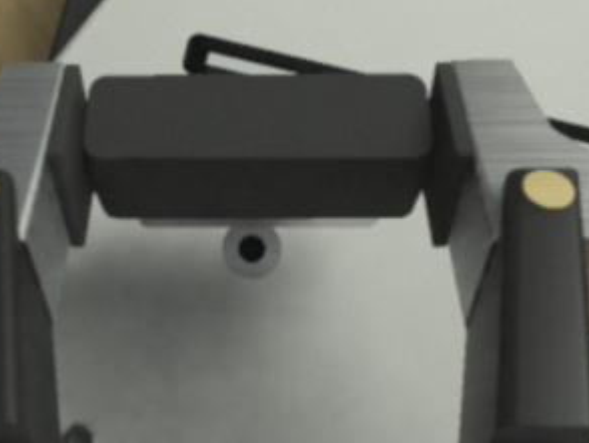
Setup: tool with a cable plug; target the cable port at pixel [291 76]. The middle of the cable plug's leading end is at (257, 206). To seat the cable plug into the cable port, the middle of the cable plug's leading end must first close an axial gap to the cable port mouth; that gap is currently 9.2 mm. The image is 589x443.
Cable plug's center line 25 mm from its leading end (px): (256, 131)
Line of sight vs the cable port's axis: 16 deg
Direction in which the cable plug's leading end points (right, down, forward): [0.03, 0.44, 0.90]
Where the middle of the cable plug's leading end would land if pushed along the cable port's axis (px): (253, 212)
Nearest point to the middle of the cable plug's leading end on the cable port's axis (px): (298, 61)
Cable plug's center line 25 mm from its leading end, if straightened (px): (272, 184)
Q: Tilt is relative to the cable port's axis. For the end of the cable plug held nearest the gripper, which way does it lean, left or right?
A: left
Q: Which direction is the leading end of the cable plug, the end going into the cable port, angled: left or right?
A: right
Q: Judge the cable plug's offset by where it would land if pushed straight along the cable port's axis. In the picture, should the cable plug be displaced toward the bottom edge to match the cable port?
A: No
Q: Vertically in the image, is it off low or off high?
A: Low
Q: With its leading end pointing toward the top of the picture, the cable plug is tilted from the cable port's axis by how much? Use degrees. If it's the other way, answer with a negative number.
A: -14
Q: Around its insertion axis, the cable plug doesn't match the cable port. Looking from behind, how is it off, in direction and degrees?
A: Counter-clockwise by 13°
